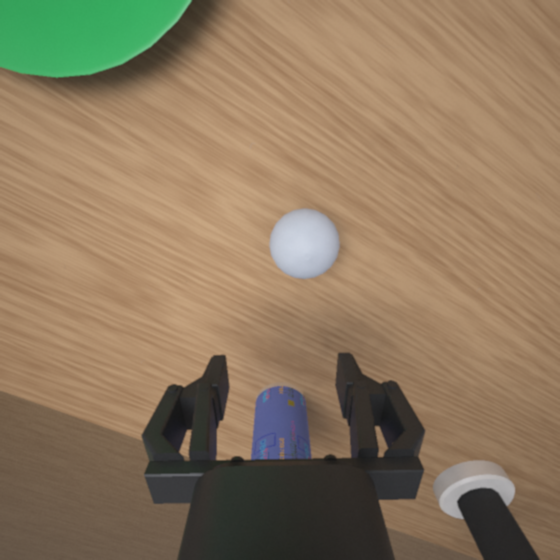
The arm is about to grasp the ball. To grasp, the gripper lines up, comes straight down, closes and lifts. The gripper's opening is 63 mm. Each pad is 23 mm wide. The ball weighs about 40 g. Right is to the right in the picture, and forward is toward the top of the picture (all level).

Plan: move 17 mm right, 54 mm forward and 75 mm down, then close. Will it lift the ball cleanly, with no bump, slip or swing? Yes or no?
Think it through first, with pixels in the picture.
Open fingertips: (261, 241) and (347, 240)
Their height above the table: 23 mm
Way in: clear.
The fingers overlap it by 27 mm from their tips.
Width at the pads: 50 mm
Once gripped, the pads press on it head-on.
Weight: about 40 g
Center of mass: (304, 244), 2 mm horizontally from the middle of where it's gripped
The pads can hold that.
Answer: Yes
